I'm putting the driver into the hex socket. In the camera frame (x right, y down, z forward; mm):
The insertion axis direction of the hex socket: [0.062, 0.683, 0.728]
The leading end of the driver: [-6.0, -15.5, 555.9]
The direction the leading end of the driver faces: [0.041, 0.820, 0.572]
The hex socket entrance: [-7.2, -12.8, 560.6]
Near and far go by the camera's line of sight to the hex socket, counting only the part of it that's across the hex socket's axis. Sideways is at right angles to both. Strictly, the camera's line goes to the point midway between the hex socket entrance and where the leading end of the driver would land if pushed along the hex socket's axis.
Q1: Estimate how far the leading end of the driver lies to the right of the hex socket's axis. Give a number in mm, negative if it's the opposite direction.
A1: 1.4
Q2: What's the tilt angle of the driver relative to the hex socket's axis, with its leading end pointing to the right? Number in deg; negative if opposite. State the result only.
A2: -2
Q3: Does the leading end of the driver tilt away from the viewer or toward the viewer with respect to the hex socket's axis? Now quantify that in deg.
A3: 12° toward
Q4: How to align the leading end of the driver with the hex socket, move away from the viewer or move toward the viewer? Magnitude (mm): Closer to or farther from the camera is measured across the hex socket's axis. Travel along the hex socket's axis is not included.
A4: 1.4 mm away
